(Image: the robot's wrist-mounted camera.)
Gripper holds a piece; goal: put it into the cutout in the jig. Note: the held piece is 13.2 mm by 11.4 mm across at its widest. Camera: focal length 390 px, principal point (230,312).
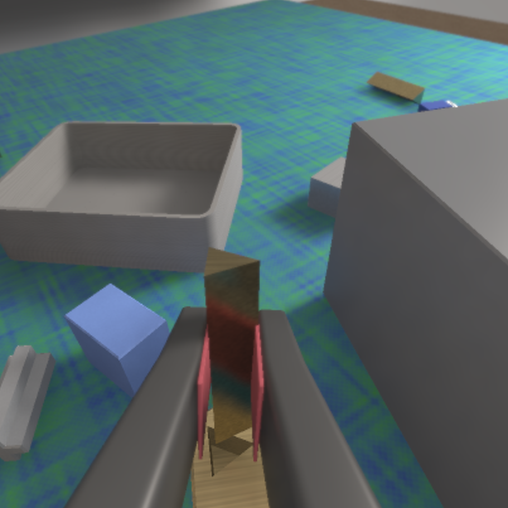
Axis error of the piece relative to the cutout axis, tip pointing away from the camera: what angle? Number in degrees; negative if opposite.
-11.9
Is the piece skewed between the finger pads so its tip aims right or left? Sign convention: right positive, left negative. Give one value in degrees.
+2.8
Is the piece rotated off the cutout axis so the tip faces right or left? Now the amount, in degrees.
3.4° left
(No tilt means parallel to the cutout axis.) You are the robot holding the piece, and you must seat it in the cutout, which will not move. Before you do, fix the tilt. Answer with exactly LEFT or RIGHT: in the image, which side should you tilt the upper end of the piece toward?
LEFT
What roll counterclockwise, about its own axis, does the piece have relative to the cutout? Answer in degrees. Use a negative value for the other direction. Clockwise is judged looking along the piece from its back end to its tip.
-8.9
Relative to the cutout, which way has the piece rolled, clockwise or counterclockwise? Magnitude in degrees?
8.9° clockwise
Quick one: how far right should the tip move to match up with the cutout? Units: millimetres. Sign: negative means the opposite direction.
-2.5
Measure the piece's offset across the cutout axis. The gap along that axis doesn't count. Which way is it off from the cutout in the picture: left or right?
Right
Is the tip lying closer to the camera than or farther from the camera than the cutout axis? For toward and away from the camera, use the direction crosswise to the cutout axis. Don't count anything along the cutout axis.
Farther
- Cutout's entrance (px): (224,448)
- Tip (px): (229,425)
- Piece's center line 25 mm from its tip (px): (227,362)
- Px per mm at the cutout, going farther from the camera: 3.2
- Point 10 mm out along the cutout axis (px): (222,433)
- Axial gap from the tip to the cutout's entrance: 9.7 mm
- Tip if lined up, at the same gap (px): (222,434)
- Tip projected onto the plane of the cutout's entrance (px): (231,439)
